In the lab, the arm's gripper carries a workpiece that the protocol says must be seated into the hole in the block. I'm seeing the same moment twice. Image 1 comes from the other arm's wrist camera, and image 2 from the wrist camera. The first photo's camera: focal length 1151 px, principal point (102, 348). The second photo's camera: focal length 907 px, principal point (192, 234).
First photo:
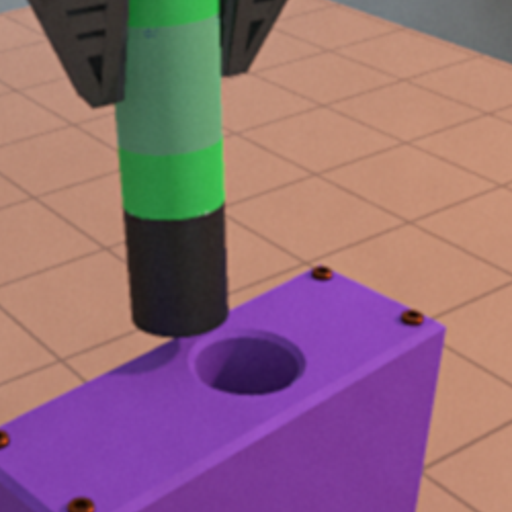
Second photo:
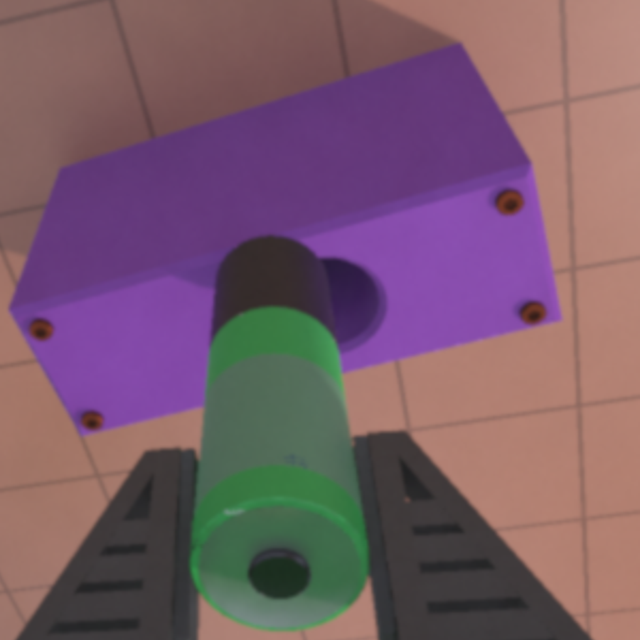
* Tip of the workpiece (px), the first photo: (180, 316)
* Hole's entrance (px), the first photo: (246, 360)
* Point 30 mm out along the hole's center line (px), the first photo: (252, 237)
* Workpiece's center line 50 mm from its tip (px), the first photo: (166, 87)
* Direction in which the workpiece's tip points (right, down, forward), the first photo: [0.08, 0.88, 0.47]
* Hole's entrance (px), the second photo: (323, 307)
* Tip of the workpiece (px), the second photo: (271, 284)
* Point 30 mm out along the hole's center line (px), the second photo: (336, 411)
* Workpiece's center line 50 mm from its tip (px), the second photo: (276, 458)
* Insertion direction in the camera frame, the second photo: [0.05, -0.53, 0.85]
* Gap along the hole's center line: 7.6 mm
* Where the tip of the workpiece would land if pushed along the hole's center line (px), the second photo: (270, 262)
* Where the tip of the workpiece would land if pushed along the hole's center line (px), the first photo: (179, 346)
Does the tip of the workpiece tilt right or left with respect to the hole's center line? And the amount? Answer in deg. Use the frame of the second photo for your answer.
0°
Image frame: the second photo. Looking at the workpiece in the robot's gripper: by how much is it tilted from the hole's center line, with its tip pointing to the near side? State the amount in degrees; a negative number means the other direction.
-7
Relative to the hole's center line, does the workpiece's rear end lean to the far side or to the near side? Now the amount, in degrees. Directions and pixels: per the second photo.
Near side, 7°
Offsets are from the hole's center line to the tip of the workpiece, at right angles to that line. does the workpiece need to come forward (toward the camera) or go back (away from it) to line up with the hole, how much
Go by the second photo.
back, 11.8 mm
